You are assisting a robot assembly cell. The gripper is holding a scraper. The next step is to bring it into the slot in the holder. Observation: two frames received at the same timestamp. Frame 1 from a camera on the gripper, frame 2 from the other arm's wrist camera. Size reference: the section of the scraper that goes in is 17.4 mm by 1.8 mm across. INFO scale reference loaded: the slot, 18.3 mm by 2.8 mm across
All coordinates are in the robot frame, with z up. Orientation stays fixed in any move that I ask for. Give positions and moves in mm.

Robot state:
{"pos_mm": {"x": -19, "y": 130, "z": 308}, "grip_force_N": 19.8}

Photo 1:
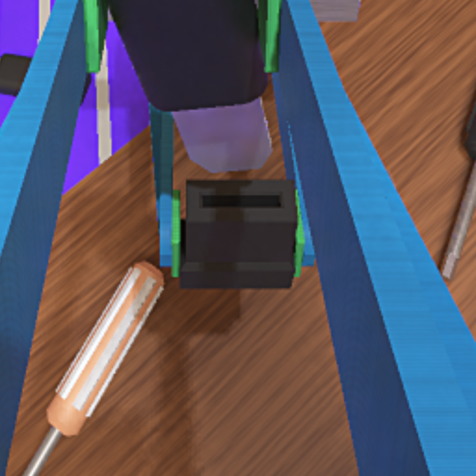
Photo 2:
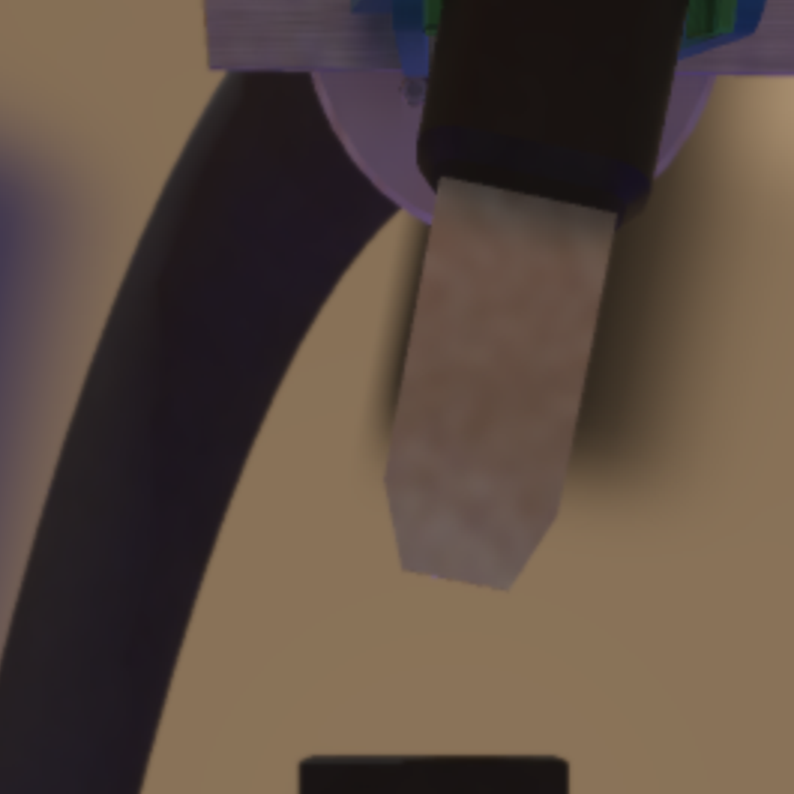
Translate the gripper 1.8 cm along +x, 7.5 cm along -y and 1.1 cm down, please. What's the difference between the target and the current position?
{"x": 18, "y": -75, "z": -11}
